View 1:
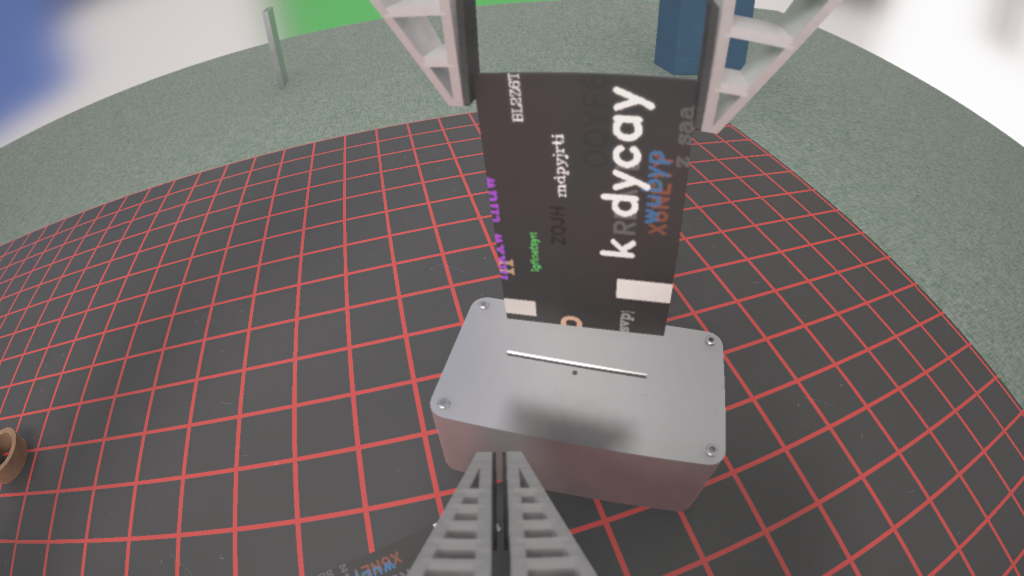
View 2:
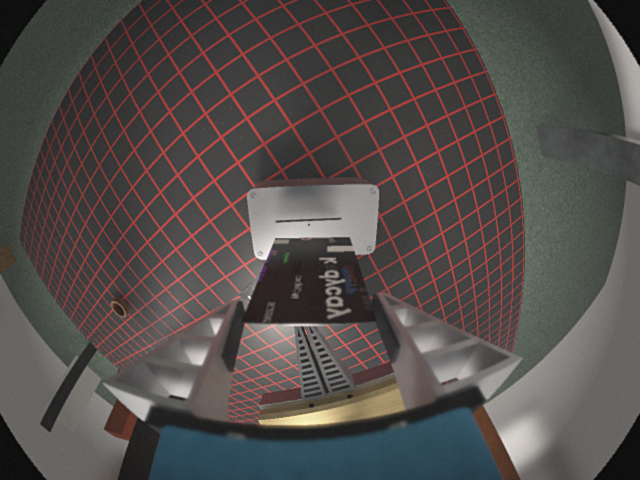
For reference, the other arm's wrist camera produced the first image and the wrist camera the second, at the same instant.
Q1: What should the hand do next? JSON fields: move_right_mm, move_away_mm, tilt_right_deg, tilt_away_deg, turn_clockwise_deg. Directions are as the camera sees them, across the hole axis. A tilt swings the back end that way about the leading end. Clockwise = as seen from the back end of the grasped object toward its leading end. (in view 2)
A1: {"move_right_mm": -1.2, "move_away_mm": -4.7, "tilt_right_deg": 4, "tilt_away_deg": 0, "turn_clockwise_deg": 0}
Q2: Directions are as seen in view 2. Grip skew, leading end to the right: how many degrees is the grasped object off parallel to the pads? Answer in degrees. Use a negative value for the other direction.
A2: 4
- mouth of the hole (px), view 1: (576, 365)
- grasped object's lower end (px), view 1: (584, 326)
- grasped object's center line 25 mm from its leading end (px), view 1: (584, 269)
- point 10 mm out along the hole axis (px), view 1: (578, 348)
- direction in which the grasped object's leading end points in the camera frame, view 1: [0.10, 0.73, 0.68]
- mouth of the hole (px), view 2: (308, 220)
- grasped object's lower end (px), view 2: (312, 238)
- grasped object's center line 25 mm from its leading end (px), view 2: (311, 253)
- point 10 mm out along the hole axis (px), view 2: (309, 224)
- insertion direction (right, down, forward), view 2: [-0.08, -0.40, 0.91]
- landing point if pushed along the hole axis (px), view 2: (310, 225)
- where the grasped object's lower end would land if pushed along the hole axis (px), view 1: (578, 375)
